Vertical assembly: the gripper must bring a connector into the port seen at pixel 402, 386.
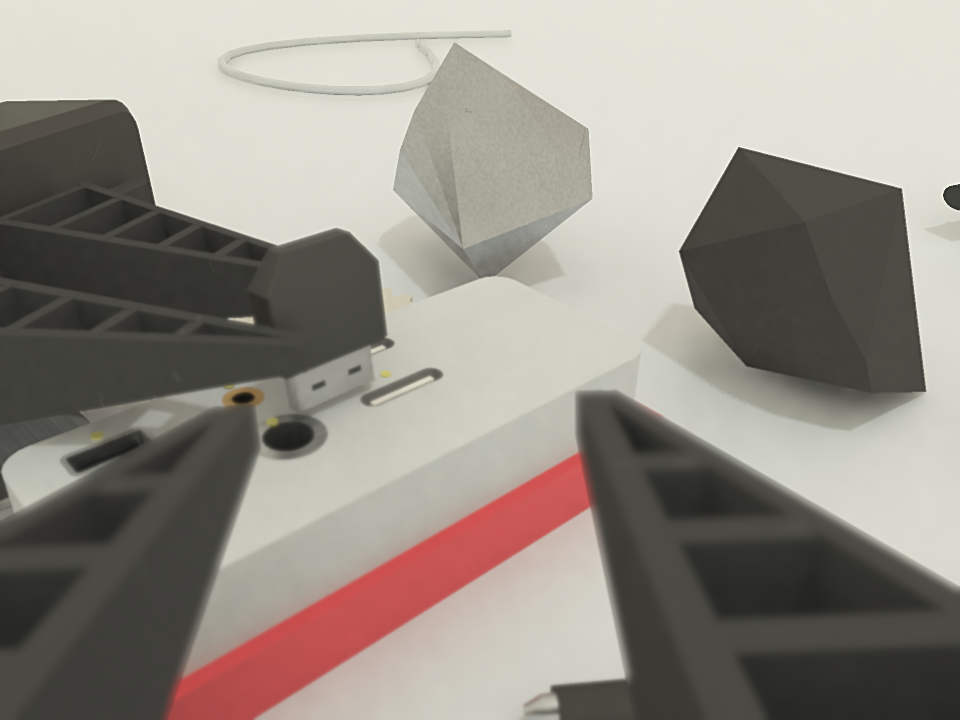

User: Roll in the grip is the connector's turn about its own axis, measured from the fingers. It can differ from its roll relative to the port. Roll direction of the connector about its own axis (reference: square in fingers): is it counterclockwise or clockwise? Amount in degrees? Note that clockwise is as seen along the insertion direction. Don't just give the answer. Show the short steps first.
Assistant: Across its lower end, its midline runs from (291,410) to (371,375)
Square in the fingers, that would run from (311,415) to (352,371)
So it's rolled about 30° clockwise
Answer: Clockwise, 30°
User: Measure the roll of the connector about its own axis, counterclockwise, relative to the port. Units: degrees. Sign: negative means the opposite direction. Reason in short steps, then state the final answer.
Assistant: Across its lower end, its midline runs from (291,410) to (371,375)
Matched to the port, that would run from (291,410) to (372,375)
So it's rolled about 1° counterclockwise
Answer: 1
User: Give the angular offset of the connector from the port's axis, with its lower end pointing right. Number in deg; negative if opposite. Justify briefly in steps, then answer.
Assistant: Lower end at (333,392)
20 mm back along its center line: (316,287)
If it were straight, that would be at (325,291)
The difference has a component of 9.3 px left
At about 6.05 px/mm, that's 9.3 / 6.05 = 1.5 mm
Its top leans asin(1.5 / 20) = 4° that way, so its lower end points right
Answer: 4
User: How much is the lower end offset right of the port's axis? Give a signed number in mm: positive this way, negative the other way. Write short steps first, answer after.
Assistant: Lower end at (333,392), port at (402,386)
Gap along the axis ≈ 1.7 mm
Pushed straight in, it lands at (333,400)
Its miss has a component of 69.7 px left
Scale that way ≈ 5.55 px/mm
Offset = 69.7 / 5.55 = 12.6 mm
Answer: -12.6
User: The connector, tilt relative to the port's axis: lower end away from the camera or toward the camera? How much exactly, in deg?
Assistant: Toward, 6°
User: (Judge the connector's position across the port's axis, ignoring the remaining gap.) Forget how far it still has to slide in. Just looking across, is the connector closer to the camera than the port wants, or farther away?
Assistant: closer
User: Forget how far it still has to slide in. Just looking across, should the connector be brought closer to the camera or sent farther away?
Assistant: farther away
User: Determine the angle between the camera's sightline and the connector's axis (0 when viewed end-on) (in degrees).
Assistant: 63°
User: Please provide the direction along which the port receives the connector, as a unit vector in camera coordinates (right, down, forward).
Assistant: [-0.02, 0.86, 0.51]
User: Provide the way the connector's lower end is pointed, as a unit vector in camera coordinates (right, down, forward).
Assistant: [0.06, 0.90, 0.43]
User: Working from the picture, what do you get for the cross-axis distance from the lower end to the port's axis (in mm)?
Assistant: 13.0 mm
